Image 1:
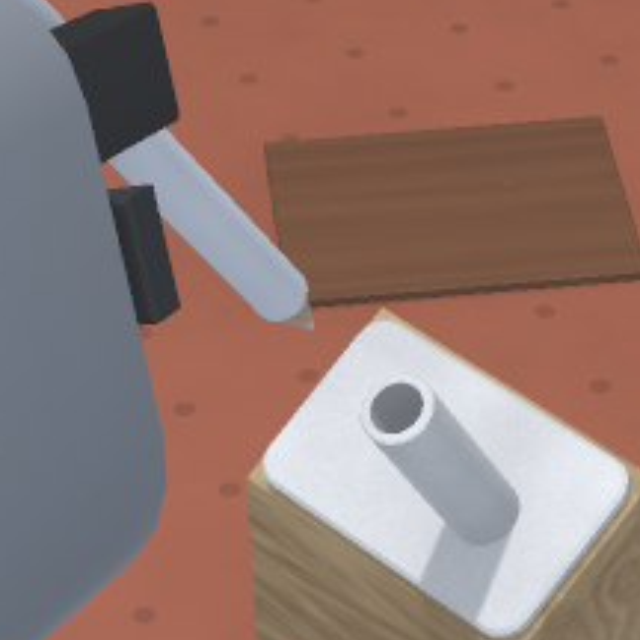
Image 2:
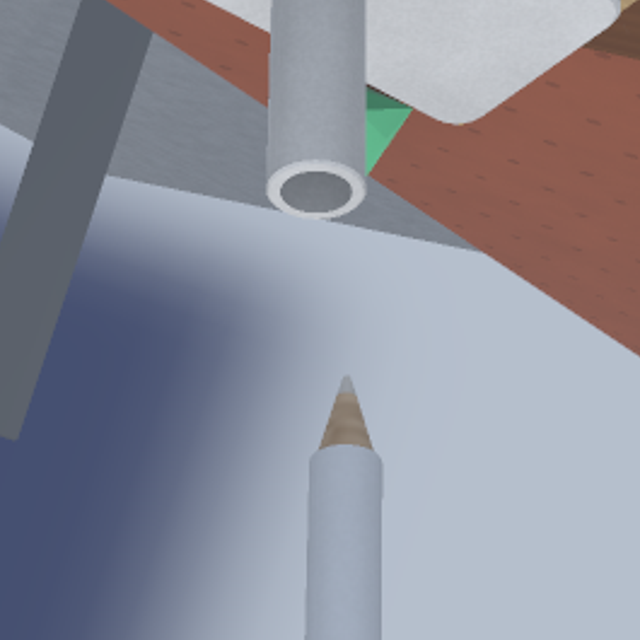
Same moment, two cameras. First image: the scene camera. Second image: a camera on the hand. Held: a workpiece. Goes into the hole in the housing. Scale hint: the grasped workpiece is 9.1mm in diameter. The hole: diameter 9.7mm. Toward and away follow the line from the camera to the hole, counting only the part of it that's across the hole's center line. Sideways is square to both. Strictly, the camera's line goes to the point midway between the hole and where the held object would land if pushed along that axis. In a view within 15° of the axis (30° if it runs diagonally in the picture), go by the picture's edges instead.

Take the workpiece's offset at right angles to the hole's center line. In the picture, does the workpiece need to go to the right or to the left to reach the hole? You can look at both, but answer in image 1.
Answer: It needs to go to the right.

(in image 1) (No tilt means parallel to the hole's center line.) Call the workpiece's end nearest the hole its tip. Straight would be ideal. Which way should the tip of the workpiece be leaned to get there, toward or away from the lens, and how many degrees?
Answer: Toward the lens, 3°

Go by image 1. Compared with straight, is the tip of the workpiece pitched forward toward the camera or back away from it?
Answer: The tip is pitched back away from the camera.

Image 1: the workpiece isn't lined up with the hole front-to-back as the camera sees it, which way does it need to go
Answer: forward, toward the camera

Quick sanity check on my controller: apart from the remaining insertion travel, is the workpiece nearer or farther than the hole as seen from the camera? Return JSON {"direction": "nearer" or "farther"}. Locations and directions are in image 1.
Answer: {"direction": "farther"}
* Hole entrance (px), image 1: (396, 408)
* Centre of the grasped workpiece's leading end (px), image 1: (311, 327)
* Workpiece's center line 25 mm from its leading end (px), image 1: (249, 261)
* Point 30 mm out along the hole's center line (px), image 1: (327, 327)
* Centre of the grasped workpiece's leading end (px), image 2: (346, 377)
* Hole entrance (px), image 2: (316, 192)
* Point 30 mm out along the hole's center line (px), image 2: (313, 389)
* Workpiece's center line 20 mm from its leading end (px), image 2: (345, 514)
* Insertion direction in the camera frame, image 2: [0.02, -0.91, 0.42]
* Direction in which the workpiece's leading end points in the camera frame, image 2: [0.03, -0.88, 0.47]
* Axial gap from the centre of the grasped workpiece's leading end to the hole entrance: 26.9 mm
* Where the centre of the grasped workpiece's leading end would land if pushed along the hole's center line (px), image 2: (347, 202)
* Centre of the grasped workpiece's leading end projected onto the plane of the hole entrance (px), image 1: (374, 399)
